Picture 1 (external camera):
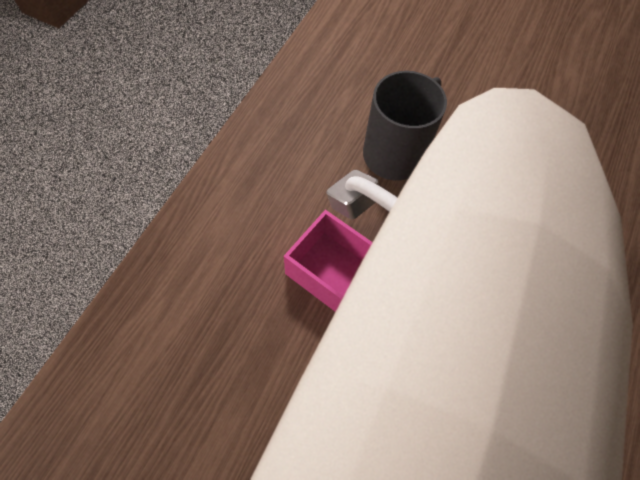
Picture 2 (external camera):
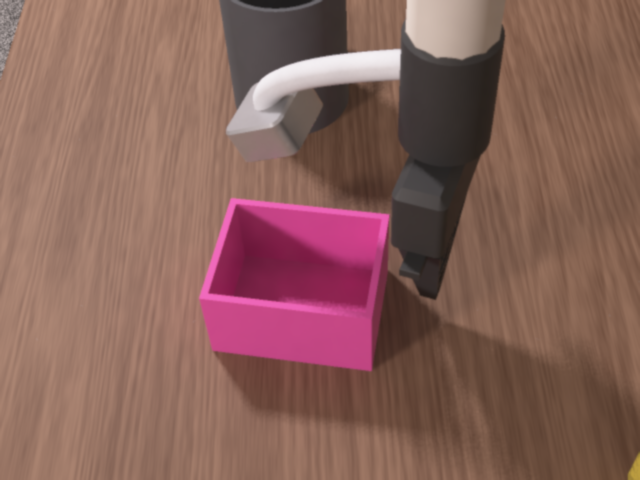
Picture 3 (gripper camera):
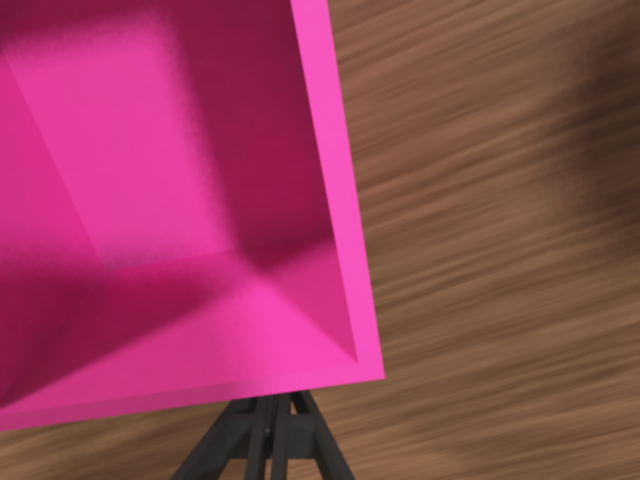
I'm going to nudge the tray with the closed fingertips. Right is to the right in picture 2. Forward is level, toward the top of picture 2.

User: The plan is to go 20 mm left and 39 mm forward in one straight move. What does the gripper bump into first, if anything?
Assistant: The tray
